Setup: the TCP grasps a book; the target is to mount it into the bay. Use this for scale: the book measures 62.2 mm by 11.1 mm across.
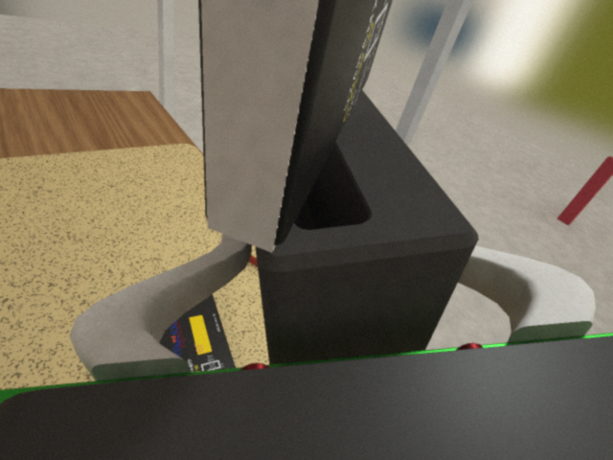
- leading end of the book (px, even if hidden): [310, 130]
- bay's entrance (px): [301, 134]
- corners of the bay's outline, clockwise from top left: [260, 85], [304, 83], [373, 220], [295, 229]
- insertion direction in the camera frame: [-0.01, 0.74, 0.67]
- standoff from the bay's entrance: 7 mm
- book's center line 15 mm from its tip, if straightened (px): [312, 44]
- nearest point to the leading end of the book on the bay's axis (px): [301, 103]
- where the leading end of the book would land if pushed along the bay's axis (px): [309, 163]
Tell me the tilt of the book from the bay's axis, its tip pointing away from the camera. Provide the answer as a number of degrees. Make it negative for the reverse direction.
4.4
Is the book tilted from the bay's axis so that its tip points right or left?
left
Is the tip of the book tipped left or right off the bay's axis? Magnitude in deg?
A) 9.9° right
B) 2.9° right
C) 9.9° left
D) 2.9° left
C
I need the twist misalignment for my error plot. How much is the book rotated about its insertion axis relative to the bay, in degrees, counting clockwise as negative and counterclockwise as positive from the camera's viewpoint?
-28.1°
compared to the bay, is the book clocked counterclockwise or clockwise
clockwise
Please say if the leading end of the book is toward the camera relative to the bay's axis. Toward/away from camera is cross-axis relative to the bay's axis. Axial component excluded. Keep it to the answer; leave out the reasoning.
yes
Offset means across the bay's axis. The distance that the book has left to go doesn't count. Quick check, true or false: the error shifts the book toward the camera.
True
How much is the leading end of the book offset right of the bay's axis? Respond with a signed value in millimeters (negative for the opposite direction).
2
